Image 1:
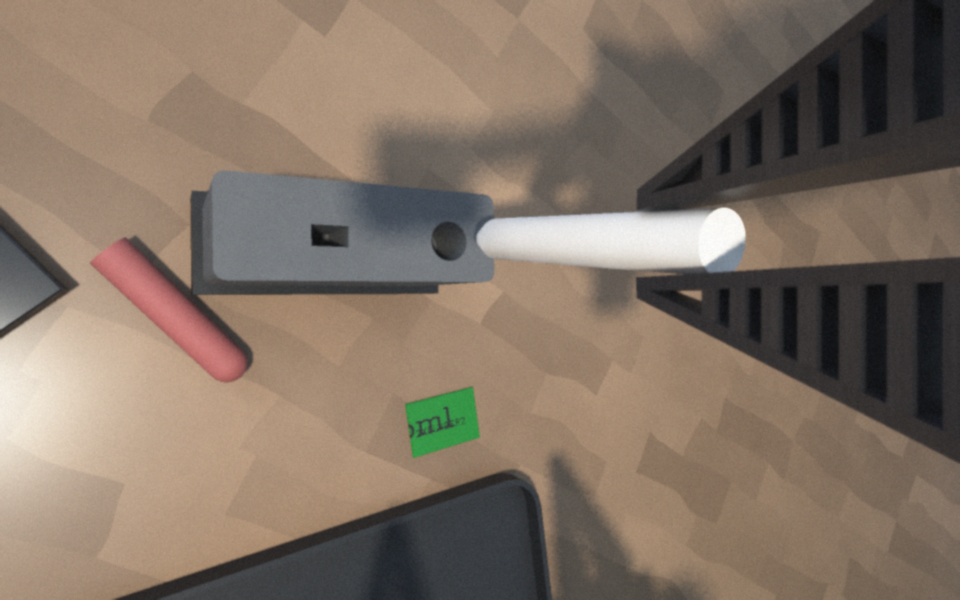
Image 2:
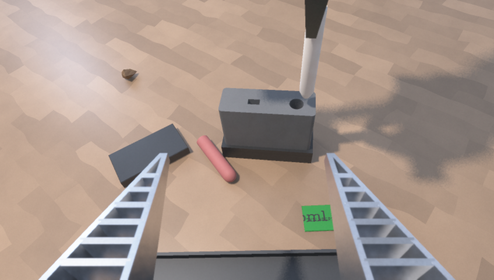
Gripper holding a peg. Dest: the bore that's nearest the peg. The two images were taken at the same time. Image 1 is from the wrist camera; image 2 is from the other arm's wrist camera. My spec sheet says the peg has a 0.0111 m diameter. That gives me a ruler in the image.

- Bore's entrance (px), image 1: [449, 241]
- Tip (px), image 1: [485, 238]
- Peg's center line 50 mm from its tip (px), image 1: [602, 240]
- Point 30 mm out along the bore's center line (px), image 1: [501, 229]
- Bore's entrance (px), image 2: [296, 103]
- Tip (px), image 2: [305, 95]
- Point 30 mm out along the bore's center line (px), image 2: [299, 76]
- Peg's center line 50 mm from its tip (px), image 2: [312, 47]
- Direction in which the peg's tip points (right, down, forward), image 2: [0.08, 0.50, 0.86]
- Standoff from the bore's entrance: 10.1 mm
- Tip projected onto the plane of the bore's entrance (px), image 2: [304, 104]
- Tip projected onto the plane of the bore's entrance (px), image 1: [469, 242]
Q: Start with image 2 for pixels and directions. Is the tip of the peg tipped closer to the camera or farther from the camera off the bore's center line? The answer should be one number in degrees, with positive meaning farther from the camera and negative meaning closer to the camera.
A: 6.1
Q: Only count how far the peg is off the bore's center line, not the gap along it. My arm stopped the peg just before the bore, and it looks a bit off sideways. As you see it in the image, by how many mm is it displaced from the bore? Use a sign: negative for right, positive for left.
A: -6.7 mm
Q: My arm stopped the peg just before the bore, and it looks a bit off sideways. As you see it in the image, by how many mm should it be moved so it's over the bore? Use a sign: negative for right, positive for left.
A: +6.7 mm
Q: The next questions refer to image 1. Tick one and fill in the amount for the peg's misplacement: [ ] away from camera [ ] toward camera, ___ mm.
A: Away from camera, 6.5 mm
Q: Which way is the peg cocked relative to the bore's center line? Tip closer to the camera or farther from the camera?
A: Farther
